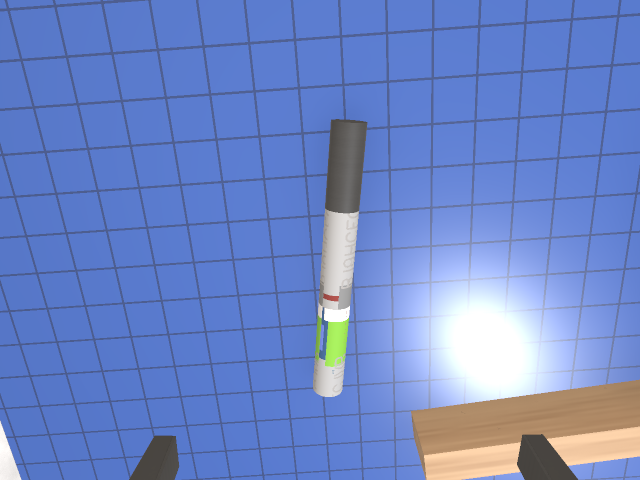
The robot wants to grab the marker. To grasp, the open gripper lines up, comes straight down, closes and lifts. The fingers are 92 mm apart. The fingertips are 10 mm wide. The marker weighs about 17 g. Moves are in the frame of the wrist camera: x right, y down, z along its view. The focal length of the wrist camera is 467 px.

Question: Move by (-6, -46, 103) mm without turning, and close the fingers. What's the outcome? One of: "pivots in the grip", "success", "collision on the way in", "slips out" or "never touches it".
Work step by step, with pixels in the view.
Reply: Open fingertips: (229, 261) and (416, 262)
Their height above the table: 7 mm
Way in: clear.
The fingers overlap it by 9 mm from their tips.
Width at the pads: 15 mm
Once gripped, the pads press on it head-on.
Weight: about 17 g
Center of mass: (337, 266), 2 mm horizontally from the middle of where it's gripped
The pads can hold that.
Answer: success

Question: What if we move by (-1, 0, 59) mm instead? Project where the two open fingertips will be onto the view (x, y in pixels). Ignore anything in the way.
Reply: (222, 383) and (454, 382)

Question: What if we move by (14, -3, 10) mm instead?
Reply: (235, 425) and (550, 424)

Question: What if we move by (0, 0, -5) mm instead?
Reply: (172, 459) and (527, 458)
